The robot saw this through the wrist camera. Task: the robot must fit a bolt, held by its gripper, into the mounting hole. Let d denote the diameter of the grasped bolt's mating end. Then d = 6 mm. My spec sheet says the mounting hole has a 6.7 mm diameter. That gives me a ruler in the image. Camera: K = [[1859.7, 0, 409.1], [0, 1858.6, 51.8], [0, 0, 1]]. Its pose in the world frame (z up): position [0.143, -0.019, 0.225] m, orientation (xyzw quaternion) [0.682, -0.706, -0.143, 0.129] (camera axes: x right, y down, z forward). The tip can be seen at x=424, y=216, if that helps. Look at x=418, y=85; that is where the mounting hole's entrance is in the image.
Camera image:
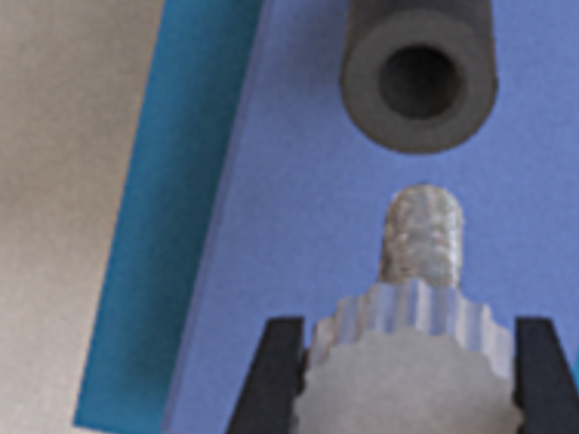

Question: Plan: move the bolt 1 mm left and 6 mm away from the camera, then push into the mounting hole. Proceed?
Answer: No. That move goes the wrong way. Shift the bolt 1 mm left and 6 mm toward the camera. Then guide it straight in.
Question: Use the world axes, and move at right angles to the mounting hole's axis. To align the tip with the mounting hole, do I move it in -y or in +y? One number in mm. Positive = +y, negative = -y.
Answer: 0
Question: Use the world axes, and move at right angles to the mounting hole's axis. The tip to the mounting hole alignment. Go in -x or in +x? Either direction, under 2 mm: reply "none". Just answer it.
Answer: +x
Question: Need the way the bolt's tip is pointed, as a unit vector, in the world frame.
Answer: [0.00, -0.03, -1.00]
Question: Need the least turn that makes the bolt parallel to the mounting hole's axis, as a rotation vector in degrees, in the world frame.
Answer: [2, 0, 0]
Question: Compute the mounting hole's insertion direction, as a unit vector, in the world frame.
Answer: [0.00, 0.00, -1.00]
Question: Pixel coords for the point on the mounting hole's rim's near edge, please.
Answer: x=419, y=47
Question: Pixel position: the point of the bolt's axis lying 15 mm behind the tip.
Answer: x=416, y=316
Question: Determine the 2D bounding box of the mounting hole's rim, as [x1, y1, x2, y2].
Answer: [377, 47, 459, 123]
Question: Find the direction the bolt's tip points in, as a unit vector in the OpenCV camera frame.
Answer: [0.04, -0.38, 0.92]
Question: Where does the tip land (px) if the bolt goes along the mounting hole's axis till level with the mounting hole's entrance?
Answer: x=425, y=149
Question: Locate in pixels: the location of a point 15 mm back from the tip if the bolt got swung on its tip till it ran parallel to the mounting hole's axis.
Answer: x=422, y=316
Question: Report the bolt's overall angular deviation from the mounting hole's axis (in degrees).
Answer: 2
